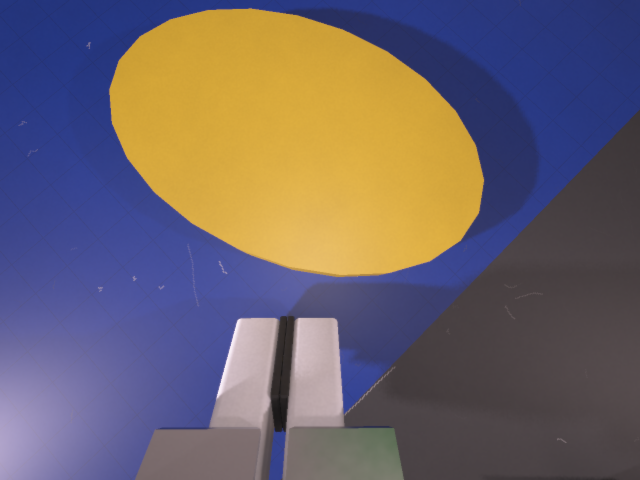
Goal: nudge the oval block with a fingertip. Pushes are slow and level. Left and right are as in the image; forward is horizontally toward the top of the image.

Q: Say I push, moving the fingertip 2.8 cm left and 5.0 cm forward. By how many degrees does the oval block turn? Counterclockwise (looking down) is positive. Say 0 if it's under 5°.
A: -21

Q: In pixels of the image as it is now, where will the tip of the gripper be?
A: (210, 188)

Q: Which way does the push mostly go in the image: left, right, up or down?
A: up
